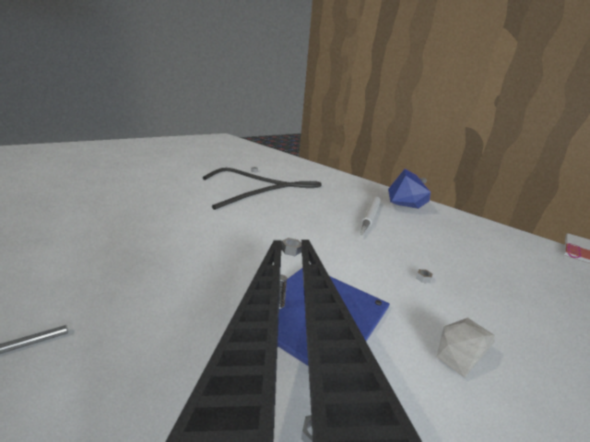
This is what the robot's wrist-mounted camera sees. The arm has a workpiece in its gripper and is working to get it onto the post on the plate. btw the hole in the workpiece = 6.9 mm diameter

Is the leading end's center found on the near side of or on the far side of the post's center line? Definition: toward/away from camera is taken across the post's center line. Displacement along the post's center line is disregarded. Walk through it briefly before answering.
Leading end at (290, 251), post at (281, 277)
Gap along the axis ≈ 15.1 mm
Pushed straight on, it lands at (288, 275)
Its miss has a component of 2.9 px to the far side
Scale that way ≈ 1.1 px/mm
Offset = 2.9 / 1.1 = 2.6 mm
=> far side
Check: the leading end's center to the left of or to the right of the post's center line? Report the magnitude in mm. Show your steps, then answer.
Leading end at (290, 251), post at (281, 277)
Gap along the axis ≈ 15.1 mm
Pushed straight on, it lands at (288, 275)
Its miss has a component of 6.8 px right
Scale that way ≈ 1.86 px/mm
Offset = 6.8 / 1.86 = 3.7 mm
=> 3.7 mm right
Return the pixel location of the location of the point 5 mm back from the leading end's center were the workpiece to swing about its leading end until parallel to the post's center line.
(291, 242)
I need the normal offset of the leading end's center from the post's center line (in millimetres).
4.5
